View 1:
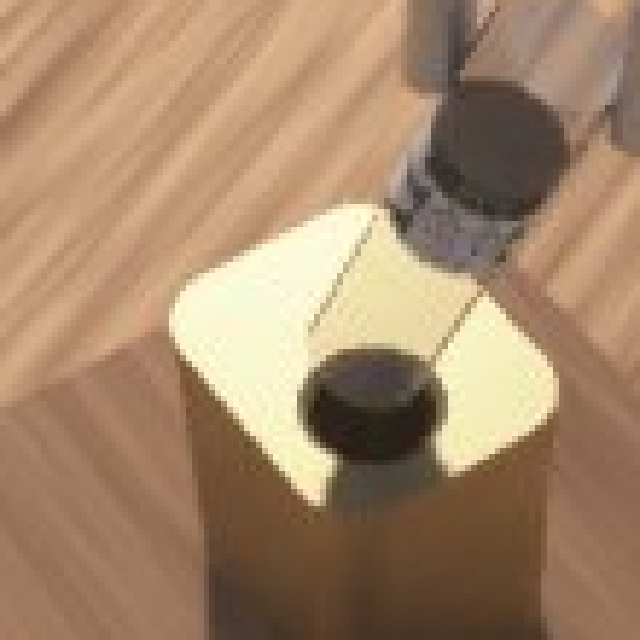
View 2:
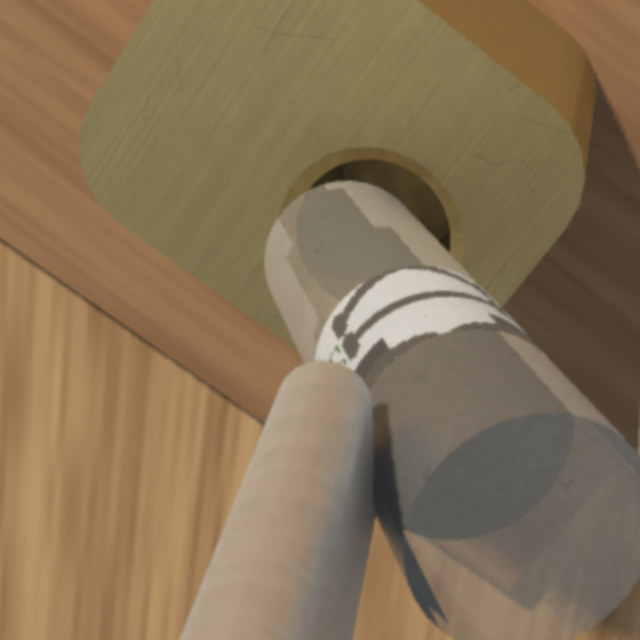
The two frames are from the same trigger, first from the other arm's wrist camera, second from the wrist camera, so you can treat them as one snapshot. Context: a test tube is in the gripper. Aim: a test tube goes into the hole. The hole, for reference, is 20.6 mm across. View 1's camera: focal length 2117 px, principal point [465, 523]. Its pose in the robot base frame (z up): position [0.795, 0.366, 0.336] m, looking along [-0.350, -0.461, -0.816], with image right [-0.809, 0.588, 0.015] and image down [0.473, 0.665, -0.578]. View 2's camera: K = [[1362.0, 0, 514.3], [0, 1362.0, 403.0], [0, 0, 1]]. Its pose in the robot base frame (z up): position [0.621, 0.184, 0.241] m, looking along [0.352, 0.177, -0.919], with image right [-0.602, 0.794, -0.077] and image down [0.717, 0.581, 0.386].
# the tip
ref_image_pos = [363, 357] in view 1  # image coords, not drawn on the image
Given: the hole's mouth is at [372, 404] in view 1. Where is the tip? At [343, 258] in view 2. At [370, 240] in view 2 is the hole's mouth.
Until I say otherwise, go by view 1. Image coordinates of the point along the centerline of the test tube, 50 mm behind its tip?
[482, 169]
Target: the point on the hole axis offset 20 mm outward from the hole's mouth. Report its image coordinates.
[369, 322]
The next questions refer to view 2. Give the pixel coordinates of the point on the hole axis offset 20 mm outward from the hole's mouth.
[340, 287]
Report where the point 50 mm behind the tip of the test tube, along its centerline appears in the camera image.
[444, 406]
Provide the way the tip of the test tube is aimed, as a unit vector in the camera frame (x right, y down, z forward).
[-0.29, -0.36, 0.88]
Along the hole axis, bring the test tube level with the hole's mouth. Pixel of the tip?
[359, 235]
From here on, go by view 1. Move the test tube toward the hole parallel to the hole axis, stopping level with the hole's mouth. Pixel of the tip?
[364, 399]
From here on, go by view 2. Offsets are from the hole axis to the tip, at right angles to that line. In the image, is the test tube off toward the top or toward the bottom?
Top
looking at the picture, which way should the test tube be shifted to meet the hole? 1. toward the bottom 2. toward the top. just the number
1
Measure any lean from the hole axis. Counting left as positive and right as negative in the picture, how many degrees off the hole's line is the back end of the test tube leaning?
-21.6°
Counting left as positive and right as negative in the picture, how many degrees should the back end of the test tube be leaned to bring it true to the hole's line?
21.6°
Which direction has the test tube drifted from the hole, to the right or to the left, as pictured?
It has drifted to the left.
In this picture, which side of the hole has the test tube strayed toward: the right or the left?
It has strayed toward the left.
